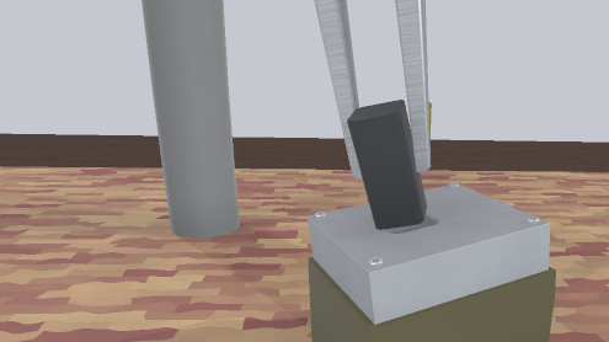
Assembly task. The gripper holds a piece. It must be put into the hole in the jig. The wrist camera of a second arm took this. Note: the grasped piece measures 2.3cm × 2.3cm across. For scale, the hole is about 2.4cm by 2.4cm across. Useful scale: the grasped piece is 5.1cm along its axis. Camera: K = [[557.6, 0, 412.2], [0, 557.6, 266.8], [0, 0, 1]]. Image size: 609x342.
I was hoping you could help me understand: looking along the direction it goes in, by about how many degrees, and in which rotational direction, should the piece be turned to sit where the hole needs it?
34° counterclockwise
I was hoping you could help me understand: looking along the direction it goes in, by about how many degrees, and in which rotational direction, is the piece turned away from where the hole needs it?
34° clockwise
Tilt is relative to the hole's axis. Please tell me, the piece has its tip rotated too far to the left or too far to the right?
Too far to the right.
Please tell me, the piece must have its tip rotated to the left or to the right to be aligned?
To the left.
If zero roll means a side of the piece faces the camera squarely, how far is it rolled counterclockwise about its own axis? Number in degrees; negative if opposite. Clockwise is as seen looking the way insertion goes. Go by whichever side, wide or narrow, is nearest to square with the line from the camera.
-13
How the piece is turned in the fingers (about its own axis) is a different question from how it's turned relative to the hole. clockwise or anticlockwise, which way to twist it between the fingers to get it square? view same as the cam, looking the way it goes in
clockwise
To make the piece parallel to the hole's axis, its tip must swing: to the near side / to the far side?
Near side
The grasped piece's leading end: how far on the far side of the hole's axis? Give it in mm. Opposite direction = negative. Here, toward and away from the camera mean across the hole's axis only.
-0.3
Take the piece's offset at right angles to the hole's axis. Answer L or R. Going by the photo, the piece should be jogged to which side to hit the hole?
R
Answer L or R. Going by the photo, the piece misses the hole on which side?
L
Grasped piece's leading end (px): (402, 216)
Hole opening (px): (406, 221)
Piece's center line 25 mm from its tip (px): (389, 167)
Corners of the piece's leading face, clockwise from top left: (382, 210), (428, 203), (423, 224), (374, 231)
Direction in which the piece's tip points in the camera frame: [0.21, 0.86, 0.47]
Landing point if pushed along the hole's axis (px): (402, 221)
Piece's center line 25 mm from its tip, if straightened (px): (397, 164)
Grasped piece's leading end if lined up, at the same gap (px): (405, 216)
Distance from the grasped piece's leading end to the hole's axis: 1.9 mm
